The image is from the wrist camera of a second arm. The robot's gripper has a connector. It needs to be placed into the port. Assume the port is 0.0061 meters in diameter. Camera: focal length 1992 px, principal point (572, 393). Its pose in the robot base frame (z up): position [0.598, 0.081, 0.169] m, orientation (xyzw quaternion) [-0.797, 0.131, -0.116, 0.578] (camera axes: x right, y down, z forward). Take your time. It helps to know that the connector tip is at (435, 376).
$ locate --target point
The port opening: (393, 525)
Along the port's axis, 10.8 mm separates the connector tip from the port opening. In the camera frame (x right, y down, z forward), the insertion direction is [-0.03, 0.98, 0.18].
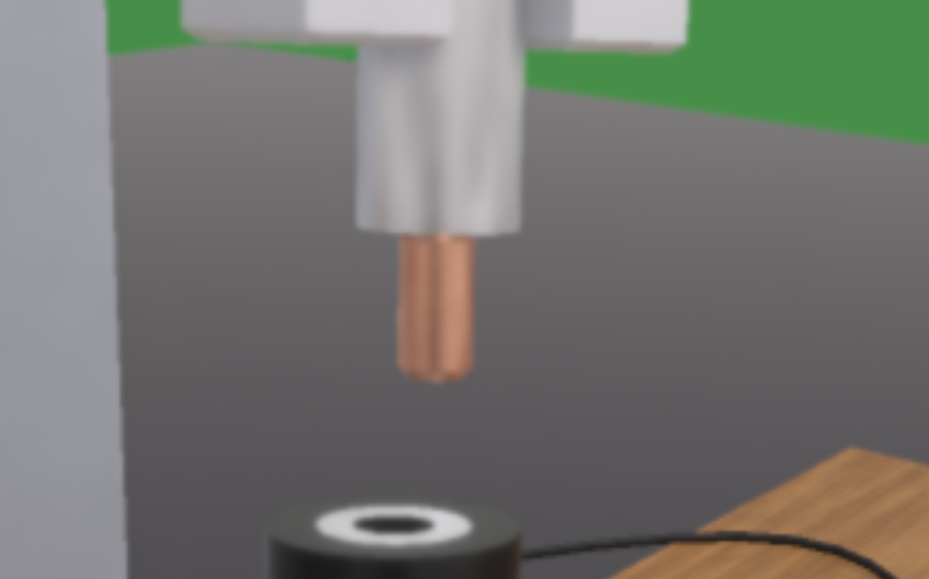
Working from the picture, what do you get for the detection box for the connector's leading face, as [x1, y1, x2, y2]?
[408, 372, 461, 381]
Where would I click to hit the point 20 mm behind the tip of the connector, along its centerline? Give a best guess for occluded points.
(440, 101)
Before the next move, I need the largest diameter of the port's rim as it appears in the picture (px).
83 px
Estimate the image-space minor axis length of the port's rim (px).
20 px
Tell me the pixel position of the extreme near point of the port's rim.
(393, 535)
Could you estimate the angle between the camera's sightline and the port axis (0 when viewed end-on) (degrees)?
76 degrees
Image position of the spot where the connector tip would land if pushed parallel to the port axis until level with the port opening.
(432, 520)
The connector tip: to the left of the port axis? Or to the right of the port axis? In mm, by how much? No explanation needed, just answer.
Right, 2.8 mm
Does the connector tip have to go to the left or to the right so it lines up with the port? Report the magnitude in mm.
Left, 2.8 mm
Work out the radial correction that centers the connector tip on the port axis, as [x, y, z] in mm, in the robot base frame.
[-3.2, -0.8, 0.2]
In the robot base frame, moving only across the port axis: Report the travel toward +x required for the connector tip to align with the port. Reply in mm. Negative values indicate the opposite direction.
-3.2
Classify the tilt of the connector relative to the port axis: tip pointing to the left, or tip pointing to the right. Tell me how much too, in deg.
0 degrees
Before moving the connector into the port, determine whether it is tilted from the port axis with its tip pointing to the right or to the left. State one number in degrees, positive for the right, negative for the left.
0
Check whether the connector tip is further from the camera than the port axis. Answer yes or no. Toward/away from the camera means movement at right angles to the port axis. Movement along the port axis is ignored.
Yes
